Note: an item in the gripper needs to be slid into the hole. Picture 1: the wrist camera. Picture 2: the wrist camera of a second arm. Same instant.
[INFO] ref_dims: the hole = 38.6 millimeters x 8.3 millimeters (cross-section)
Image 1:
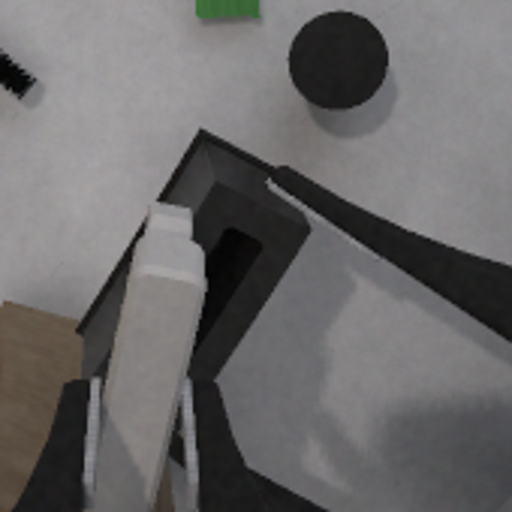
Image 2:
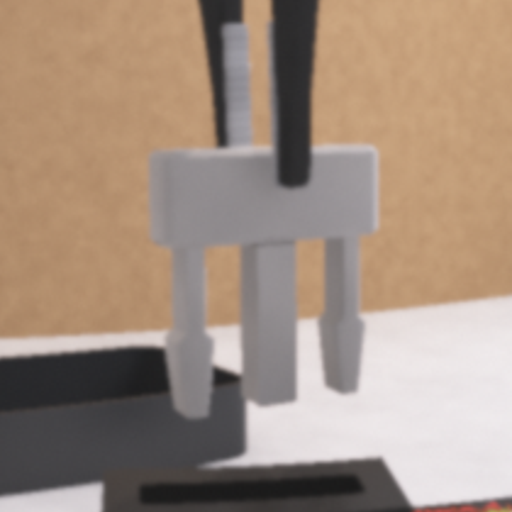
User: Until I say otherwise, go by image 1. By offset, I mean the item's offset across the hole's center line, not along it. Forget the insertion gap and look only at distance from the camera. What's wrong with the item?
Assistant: Too close to the camera.
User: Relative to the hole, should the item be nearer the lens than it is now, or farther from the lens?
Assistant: Farther
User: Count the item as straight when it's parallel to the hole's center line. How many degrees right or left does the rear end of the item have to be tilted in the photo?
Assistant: 3° right.
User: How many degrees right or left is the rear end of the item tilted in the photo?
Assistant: 3° left.
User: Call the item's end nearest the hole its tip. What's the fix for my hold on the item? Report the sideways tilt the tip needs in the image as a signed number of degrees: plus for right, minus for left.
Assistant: -3°
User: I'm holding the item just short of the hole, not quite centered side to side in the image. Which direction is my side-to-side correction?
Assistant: Rightward.
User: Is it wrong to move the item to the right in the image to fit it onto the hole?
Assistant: No
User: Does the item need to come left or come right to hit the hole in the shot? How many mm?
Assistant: Right, 7 mm
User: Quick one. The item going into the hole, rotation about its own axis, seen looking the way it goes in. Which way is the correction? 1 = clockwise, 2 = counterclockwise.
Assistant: 1
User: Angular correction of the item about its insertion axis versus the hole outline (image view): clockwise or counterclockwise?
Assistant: clockwise
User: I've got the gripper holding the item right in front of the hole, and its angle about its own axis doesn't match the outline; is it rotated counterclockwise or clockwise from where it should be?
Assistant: It's rotated 18° counterclockwise from where it should be.
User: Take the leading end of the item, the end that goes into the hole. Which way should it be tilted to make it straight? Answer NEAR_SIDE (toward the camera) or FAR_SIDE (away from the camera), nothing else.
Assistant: NEAR_SIDE
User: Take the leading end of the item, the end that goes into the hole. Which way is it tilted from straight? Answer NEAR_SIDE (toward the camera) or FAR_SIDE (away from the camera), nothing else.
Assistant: FAR_SIDE
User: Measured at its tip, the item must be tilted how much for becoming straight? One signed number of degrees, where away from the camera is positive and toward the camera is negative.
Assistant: -2°
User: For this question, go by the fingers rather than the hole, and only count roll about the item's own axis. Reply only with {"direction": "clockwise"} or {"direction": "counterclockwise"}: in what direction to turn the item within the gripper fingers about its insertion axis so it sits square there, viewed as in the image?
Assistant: {"direction": "counterclockwise"}
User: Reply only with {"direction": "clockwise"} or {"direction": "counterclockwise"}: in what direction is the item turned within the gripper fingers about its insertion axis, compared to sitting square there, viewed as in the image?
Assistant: {"direction": "clockwise"}
